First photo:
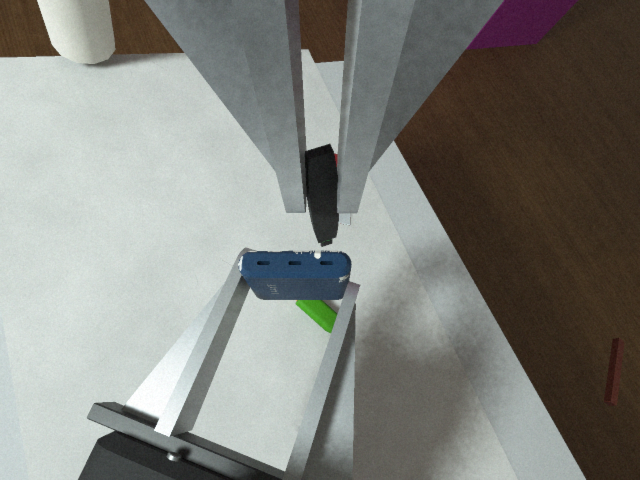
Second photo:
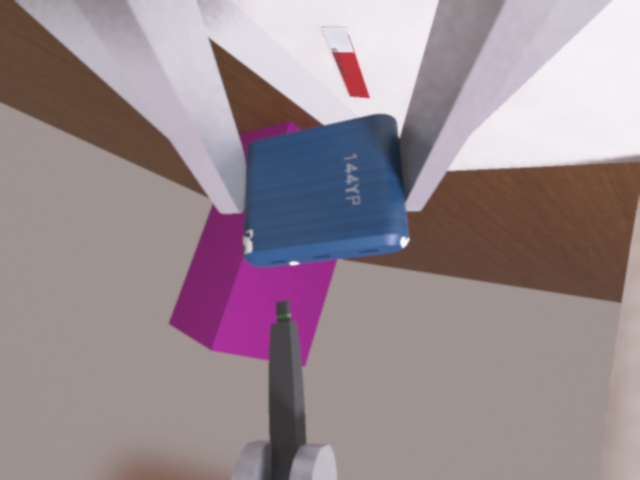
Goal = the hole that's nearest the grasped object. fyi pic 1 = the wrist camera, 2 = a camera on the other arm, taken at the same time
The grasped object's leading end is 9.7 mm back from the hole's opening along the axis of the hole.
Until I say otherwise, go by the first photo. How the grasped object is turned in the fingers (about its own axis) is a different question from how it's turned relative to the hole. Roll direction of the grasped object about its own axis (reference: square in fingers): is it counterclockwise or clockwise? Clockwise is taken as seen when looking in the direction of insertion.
Counterclockwise
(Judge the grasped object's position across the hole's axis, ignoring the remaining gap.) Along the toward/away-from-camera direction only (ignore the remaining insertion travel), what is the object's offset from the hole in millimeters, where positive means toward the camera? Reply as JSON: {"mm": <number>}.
{"mm": -4}
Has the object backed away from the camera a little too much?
Yes
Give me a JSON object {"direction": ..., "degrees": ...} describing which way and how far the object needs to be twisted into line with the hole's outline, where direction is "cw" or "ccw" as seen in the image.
{"direction": "cw", "degrees": 19.6}
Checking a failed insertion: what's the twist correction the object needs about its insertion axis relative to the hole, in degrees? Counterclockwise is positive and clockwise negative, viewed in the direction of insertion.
-19.6°
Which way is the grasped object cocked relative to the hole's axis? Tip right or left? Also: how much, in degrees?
Right, 1.4°
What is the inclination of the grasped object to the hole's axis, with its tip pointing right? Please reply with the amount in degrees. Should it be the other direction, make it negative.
1.4
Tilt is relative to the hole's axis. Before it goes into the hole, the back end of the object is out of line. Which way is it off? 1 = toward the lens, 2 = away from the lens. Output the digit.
2
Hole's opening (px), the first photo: [326, 263]
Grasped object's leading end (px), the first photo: [326, 244]
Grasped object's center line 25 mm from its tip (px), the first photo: [323, 208]
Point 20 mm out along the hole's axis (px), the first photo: [326, 242]
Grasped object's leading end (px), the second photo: [282, 301]
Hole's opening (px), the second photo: [277, 262]
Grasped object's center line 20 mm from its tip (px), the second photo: [285, 381]
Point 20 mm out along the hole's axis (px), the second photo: [276, 340]
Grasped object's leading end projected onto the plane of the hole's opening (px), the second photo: [283, 265]
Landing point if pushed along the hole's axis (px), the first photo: [326, 253]
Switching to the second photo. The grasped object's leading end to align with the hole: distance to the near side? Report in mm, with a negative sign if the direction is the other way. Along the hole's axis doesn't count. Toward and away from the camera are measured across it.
3
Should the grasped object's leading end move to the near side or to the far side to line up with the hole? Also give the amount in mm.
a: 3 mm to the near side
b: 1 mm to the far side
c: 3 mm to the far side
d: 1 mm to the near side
a
